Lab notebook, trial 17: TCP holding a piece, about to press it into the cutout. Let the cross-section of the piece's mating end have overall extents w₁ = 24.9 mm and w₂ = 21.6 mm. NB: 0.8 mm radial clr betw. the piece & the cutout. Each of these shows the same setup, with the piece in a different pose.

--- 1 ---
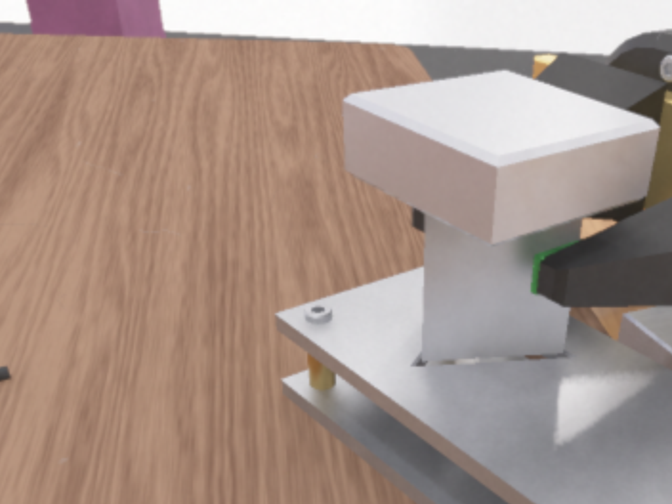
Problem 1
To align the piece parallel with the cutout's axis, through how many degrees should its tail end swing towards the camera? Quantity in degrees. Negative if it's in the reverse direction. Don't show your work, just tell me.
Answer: 0
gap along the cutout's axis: 0.2 mm

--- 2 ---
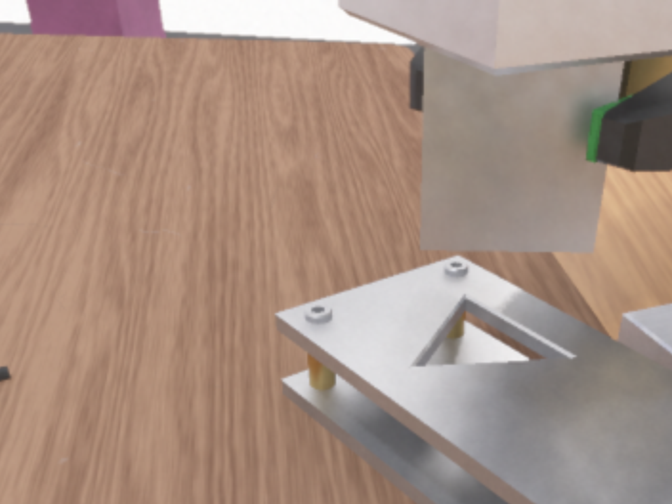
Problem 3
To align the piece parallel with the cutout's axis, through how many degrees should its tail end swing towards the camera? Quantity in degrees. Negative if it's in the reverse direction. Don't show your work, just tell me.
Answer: 0
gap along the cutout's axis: 24.5 mm

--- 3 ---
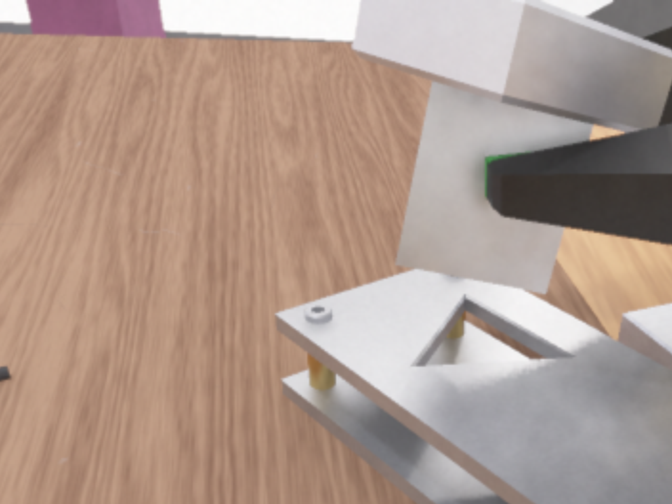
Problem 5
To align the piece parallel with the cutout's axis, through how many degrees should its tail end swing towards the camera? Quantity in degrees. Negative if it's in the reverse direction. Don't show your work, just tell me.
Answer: 13
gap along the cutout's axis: 13.8 mm

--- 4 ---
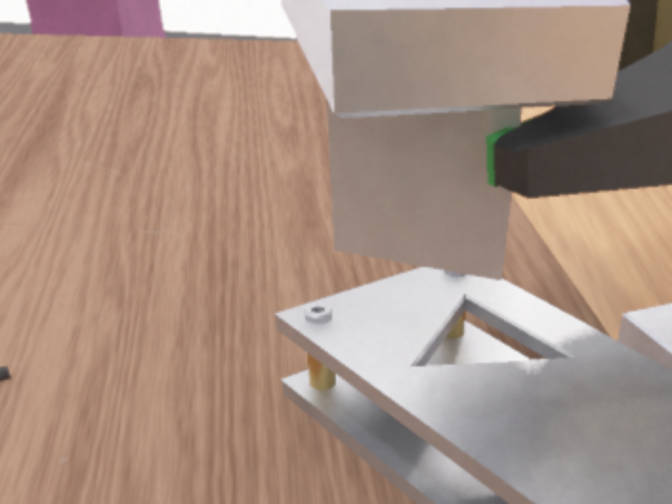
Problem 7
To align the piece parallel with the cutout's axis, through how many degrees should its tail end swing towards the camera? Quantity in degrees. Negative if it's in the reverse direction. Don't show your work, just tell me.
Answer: -8
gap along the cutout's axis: 21.7 mm
